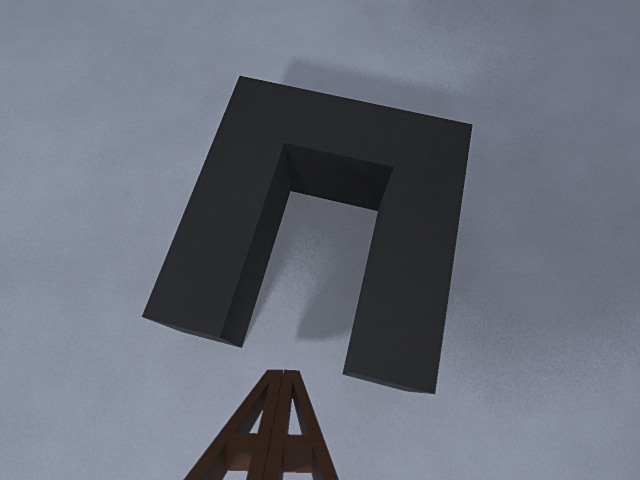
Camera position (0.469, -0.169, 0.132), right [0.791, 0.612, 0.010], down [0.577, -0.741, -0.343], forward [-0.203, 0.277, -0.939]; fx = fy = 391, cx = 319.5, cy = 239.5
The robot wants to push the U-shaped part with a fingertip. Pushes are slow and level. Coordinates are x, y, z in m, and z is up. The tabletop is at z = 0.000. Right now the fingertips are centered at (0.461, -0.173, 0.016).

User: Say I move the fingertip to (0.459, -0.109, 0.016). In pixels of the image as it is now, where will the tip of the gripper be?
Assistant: (405, 208)

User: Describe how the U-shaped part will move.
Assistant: It slides, and turns counterclockwise by about 30° (seen from above).

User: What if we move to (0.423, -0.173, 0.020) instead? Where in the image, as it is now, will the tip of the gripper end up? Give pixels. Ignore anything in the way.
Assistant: (182, 293)

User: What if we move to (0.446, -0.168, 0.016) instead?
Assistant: (254, 328)
